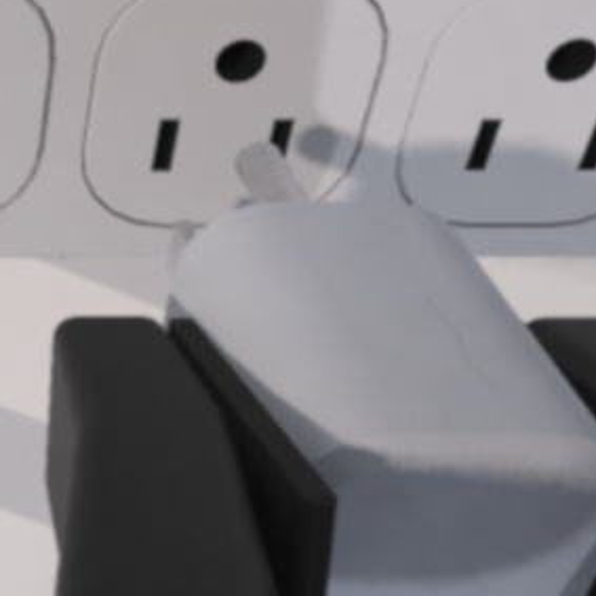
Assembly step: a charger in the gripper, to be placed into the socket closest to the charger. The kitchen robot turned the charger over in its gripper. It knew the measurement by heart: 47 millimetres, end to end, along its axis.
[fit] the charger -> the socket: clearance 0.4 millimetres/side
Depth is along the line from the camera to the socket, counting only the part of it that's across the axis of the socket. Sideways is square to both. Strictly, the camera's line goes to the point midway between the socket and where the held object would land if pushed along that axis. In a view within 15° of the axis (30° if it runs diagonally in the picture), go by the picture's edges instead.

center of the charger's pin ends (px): (245, 203)
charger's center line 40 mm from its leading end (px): (402, 505)

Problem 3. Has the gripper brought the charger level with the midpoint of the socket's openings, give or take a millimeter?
no
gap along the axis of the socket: 10 mm
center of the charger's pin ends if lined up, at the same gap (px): (259, 158)
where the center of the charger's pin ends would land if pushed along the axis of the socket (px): (217, 150)
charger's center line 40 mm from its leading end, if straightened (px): (405, 506)

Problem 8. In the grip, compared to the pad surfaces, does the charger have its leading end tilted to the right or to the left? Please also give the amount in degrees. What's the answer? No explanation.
0°

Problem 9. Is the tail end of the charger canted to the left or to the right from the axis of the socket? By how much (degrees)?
0°

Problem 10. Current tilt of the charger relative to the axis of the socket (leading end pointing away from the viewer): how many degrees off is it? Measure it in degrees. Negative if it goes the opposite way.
0

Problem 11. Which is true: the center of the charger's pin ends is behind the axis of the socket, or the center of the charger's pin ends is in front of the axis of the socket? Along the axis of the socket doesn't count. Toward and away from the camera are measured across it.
behind
